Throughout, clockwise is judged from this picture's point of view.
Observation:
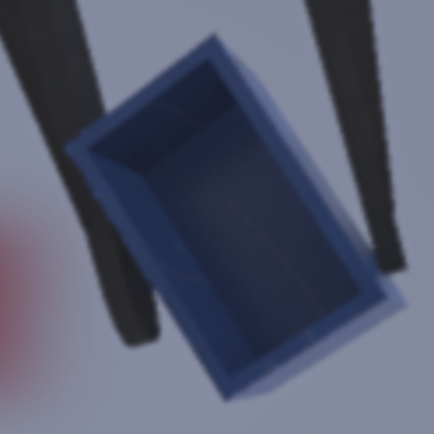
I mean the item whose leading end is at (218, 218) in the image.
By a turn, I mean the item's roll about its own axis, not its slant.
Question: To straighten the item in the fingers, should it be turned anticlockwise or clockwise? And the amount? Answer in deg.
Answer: Clockwise, 17 deg
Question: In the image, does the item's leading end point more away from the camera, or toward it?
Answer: Toward
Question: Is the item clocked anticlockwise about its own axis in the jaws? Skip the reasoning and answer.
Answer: Yes
